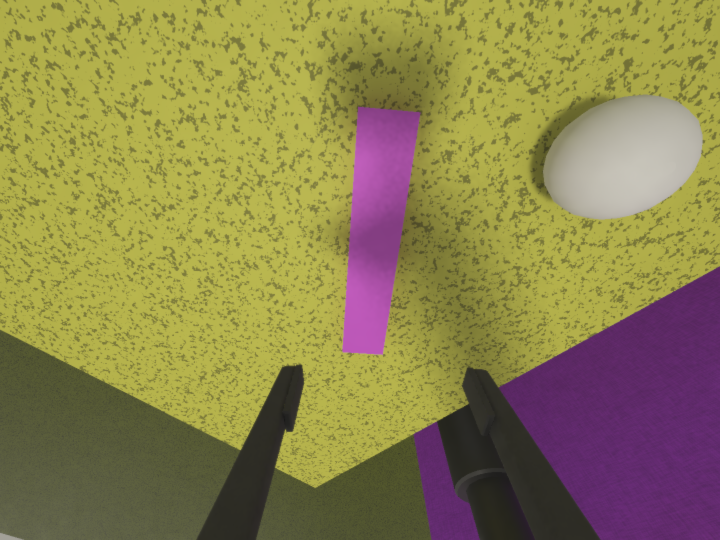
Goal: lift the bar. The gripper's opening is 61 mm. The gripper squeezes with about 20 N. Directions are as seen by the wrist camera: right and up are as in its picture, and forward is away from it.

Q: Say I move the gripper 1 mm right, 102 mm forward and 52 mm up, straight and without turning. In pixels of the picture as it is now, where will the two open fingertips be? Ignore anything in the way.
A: (332, 253) and (413, 254)

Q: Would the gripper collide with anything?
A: No.

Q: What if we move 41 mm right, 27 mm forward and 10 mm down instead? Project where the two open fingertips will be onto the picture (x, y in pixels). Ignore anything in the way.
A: (400, 371) and (526, 373)

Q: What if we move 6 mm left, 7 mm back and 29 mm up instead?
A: (283, 299) and (455, 302)

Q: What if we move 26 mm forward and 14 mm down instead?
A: (315, 381) and (442, 383)

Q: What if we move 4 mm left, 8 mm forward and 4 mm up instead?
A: (297, 355) and (447, 358)
